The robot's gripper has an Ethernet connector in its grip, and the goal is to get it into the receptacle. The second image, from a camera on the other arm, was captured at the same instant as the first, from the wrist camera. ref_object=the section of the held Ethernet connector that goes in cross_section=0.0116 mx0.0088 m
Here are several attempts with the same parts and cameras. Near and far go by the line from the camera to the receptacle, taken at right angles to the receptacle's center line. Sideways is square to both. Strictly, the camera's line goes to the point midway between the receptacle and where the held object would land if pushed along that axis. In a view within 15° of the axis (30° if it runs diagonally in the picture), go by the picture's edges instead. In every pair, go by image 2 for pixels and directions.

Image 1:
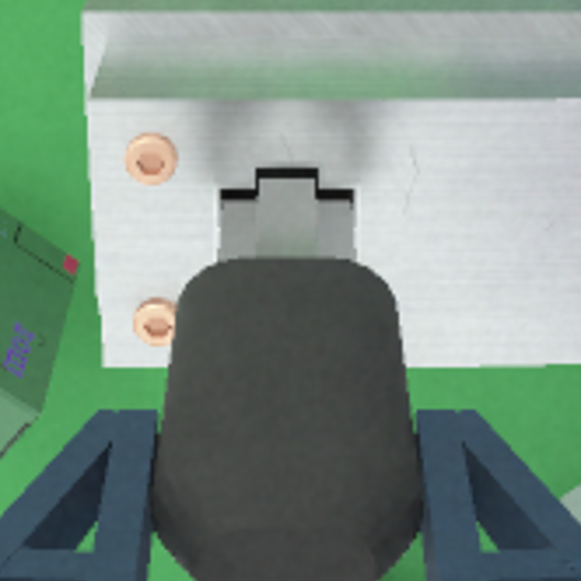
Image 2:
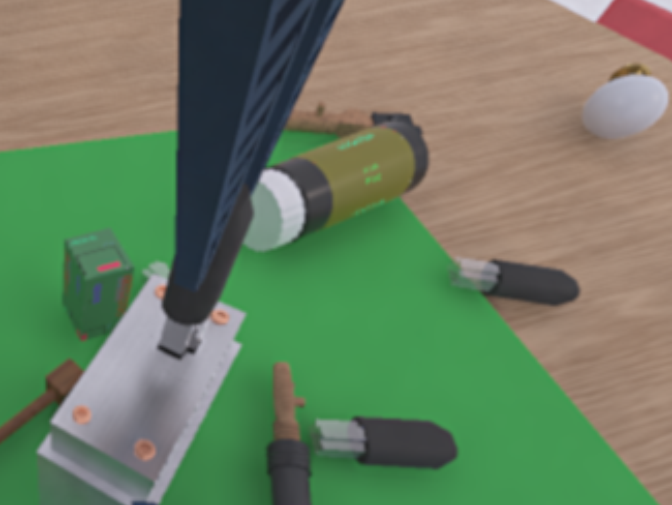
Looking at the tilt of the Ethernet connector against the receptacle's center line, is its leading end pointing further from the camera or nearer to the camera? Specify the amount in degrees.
0.0°
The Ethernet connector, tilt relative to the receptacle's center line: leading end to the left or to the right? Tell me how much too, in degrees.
0.0°
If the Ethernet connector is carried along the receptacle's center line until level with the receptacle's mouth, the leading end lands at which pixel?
[177, 338]

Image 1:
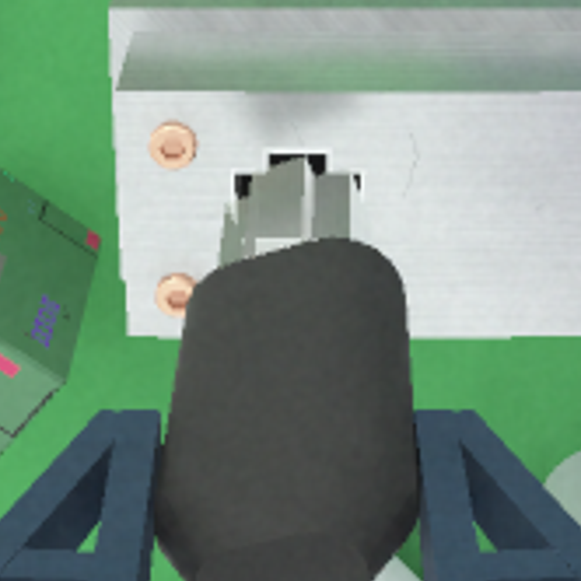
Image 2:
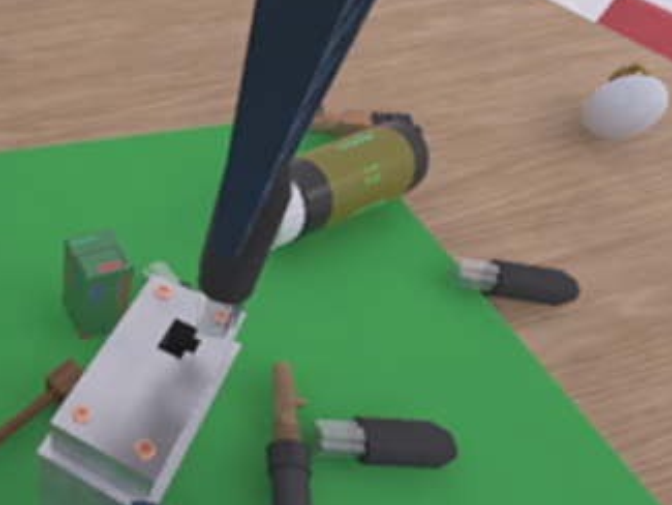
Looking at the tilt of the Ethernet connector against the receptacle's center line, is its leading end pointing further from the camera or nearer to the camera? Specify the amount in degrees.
Nearer, 1.6°
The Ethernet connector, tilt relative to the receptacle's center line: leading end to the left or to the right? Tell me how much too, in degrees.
Right, 2.2°
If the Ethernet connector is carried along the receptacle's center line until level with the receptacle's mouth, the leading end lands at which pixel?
[198, 348]
